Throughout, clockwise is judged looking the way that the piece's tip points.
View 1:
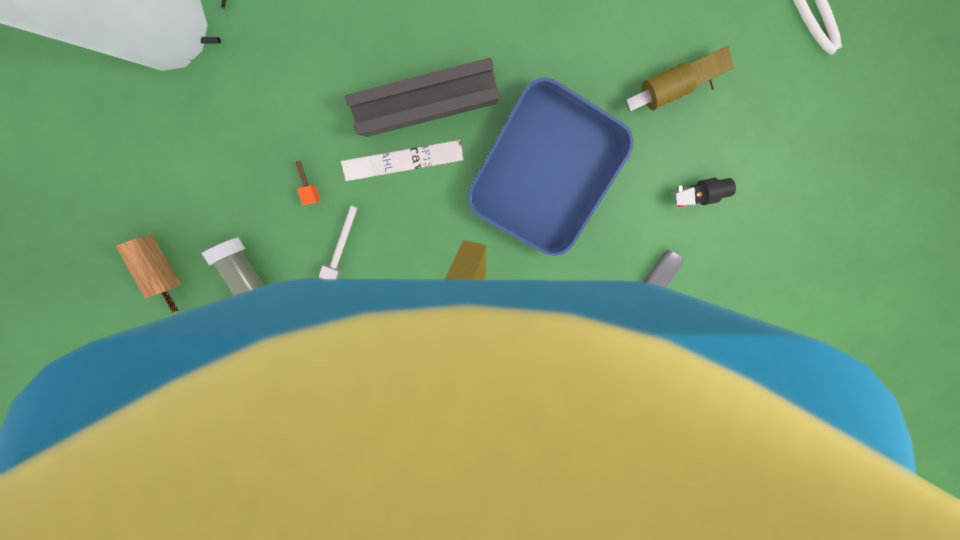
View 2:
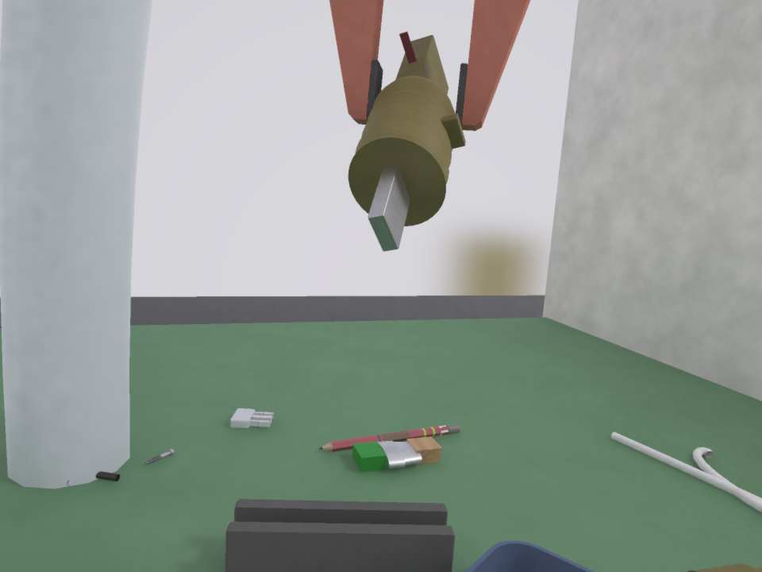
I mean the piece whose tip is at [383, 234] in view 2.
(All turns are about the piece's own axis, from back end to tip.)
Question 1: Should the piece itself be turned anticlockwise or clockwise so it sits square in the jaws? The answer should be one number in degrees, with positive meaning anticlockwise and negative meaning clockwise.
18
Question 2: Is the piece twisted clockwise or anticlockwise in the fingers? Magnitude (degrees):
Clockwise, 18°
